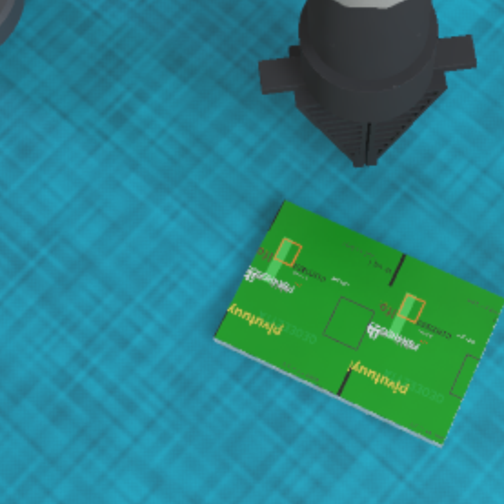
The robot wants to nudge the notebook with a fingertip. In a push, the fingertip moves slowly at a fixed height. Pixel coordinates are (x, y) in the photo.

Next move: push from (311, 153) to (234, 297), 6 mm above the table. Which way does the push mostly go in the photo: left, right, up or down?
down

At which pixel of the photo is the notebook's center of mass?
(360, 320)

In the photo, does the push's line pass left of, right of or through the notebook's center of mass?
Left of it

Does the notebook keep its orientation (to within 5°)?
No
